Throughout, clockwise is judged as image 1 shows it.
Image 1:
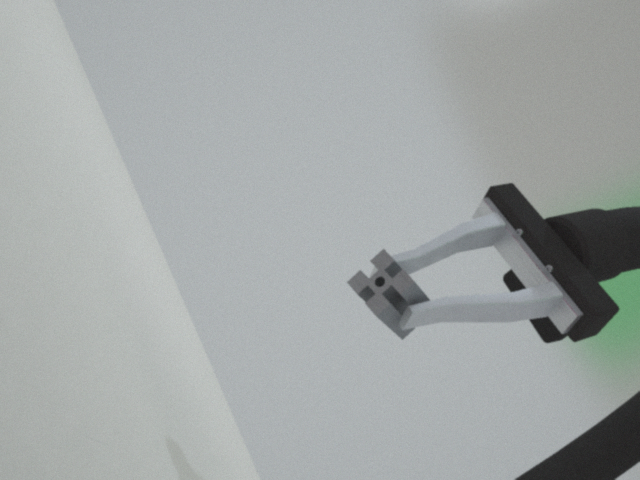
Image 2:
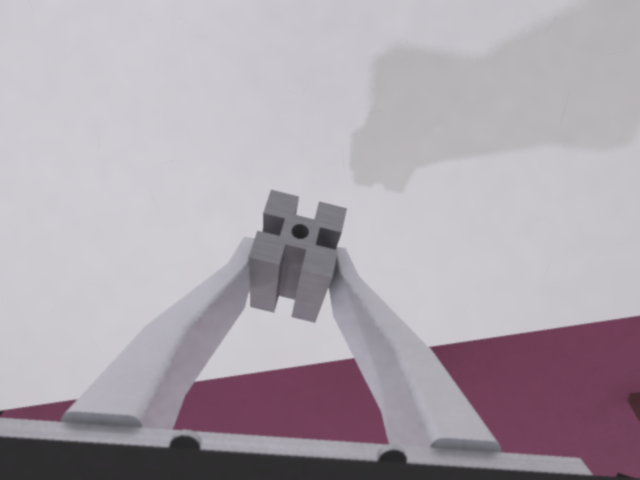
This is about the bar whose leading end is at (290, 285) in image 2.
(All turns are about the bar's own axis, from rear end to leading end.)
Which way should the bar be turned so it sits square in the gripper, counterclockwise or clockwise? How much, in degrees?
clockwise, 9°
